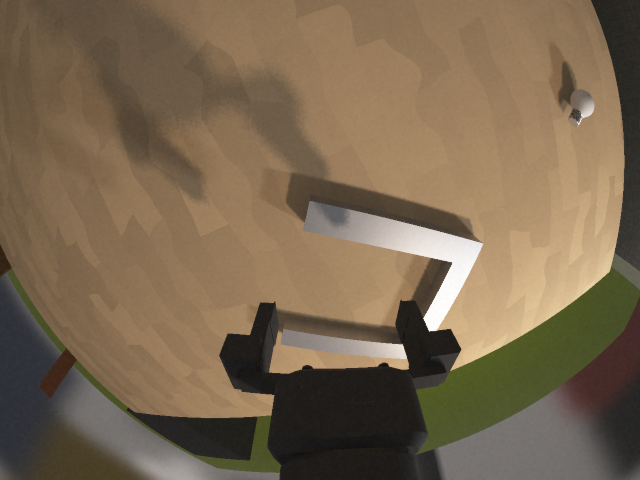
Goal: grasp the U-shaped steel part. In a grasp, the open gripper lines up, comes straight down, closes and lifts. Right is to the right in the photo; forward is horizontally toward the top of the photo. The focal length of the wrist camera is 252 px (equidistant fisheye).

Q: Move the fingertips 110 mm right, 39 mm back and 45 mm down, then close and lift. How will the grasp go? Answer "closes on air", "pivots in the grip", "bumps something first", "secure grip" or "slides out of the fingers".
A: closes on air

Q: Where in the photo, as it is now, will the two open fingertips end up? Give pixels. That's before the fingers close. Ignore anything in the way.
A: (408, 311) and (479, 304)

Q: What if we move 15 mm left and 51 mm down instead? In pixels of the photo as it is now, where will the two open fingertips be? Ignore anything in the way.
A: (268, 273) and (365, 273)

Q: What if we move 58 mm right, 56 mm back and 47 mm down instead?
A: (352, 325) and (431, 319)
